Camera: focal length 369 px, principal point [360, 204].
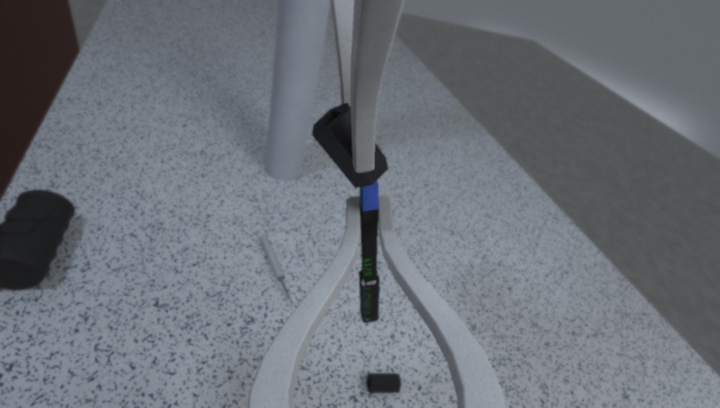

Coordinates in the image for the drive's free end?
[368, 181]

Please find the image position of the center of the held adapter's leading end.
[371, 173]

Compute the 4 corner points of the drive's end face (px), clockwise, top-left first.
[358, 177], [375, 174], [378, 185], [362, 188]

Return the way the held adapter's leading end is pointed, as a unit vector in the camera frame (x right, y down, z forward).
[0.55, 0.66, 0.52]

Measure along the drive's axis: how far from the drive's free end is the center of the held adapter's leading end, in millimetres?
7 mm

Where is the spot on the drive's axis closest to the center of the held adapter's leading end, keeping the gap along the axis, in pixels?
[368, 167]

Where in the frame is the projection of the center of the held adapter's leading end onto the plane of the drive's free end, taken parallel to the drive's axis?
[371, 187]

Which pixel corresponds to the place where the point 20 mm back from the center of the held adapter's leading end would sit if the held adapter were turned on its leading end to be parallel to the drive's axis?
[371, 125]

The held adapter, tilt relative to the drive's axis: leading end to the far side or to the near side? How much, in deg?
near side, 6°

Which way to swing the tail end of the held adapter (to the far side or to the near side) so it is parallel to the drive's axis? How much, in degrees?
near side, 6°

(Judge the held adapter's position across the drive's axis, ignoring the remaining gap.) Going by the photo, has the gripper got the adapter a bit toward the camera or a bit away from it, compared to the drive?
A bit toward the camera, 3 mm.

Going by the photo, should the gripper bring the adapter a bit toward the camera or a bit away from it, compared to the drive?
A bit away from the camera, 3 mm.

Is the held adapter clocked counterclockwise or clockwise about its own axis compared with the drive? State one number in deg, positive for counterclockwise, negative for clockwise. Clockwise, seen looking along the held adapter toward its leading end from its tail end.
25

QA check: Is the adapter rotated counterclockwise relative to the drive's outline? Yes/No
Yes

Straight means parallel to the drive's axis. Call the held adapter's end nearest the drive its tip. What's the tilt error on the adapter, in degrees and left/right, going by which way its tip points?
32° right
